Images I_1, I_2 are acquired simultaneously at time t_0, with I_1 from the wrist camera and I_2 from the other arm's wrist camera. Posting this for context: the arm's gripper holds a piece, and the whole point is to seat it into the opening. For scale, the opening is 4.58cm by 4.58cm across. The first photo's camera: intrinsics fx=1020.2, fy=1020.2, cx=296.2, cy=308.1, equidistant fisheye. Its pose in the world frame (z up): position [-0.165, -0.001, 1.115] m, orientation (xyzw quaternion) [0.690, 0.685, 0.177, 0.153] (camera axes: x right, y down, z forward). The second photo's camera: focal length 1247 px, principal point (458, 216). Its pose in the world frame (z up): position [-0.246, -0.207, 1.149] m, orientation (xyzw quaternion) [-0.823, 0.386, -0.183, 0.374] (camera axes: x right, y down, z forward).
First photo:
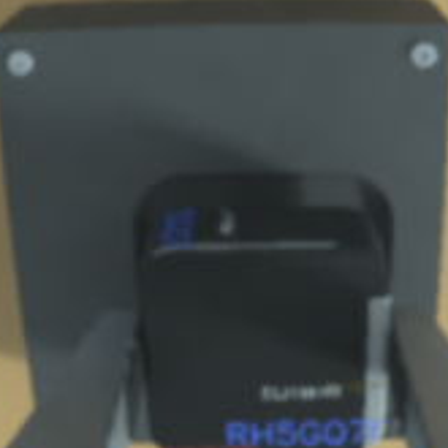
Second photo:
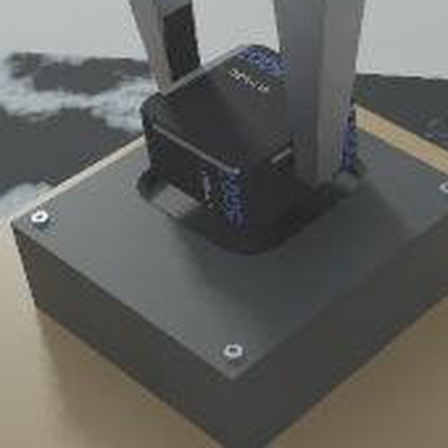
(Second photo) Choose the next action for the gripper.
Move the piece 1.1 mm to the left. Then slide it straight in.
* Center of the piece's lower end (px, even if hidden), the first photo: (264, 310)
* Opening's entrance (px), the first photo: (264, 292)
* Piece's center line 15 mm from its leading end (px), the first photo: (265, 348)
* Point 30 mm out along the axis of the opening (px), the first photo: (265, 370)
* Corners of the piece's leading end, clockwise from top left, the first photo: (150, 211), (375, 208), (368, 399), (164, 402)
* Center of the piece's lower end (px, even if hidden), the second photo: (255, 162)
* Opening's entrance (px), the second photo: (253, 178)
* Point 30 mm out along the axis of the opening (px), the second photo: (242, 86)
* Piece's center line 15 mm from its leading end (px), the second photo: (249, 116)
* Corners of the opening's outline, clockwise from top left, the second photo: (131, 184), (256, 107), (373, 172), (249, 259)
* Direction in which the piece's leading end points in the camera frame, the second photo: [-0.01, 0.76, 0.65]
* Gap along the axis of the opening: 4.8 mm
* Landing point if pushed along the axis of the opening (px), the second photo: (256, 175)
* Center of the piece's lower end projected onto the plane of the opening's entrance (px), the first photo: (264, 299)
